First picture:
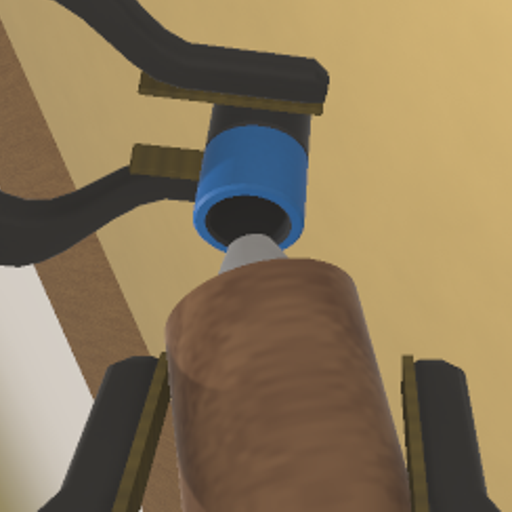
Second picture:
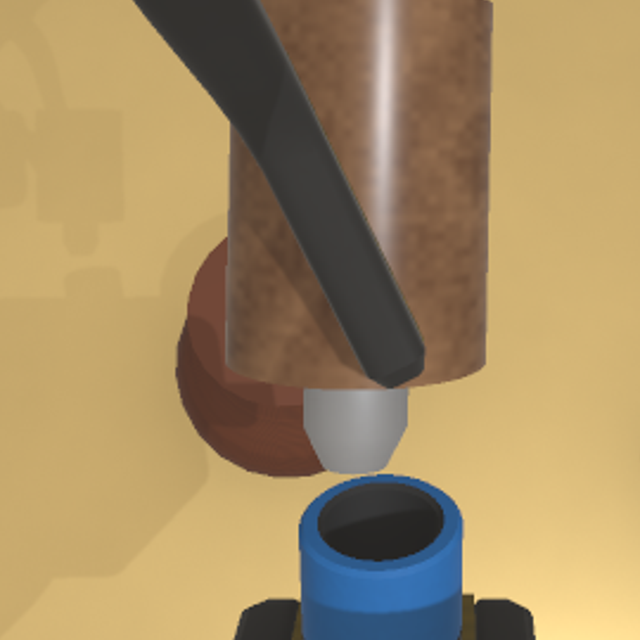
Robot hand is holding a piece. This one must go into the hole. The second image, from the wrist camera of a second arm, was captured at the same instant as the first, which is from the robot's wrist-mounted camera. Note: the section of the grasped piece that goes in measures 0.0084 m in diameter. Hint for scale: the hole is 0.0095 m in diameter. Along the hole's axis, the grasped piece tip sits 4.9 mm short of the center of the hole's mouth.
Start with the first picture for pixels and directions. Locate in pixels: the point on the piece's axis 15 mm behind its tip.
(273,373)

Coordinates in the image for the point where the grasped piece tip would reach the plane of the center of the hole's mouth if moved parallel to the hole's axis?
(254,213)

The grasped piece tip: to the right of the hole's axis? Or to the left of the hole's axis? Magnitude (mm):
0.5 mm right

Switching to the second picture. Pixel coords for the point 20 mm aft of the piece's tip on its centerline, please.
(359,217)

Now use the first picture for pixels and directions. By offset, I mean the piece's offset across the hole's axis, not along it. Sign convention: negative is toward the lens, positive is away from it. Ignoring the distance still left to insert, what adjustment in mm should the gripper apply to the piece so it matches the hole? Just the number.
2.1

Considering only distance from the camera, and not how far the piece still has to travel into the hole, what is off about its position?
It is too close to the camera

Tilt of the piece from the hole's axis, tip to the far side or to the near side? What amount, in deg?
2 deg to the near side

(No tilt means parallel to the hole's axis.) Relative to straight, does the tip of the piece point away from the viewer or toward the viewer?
toward

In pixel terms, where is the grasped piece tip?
(250,248)

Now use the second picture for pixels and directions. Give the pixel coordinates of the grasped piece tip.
(354,464)

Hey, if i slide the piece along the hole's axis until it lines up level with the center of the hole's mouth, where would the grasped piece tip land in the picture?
(355,516)

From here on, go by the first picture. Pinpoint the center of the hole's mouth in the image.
(248,224)

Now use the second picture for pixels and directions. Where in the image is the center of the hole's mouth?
(381,519)

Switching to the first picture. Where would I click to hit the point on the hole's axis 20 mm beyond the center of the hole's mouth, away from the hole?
(228,384)

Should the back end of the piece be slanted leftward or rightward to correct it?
It should be slanted leftward.

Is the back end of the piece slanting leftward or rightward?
It slants rightward.
